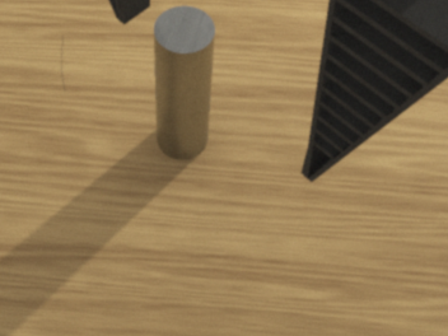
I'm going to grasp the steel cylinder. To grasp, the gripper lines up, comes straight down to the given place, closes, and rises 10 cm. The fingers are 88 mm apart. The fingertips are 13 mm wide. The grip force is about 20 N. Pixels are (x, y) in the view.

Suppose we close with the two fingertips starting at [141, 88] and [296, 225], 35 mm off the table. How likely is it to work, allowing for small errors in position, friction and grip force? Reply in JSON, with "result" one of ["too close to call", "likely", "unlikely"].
{"result": "too close to call"}
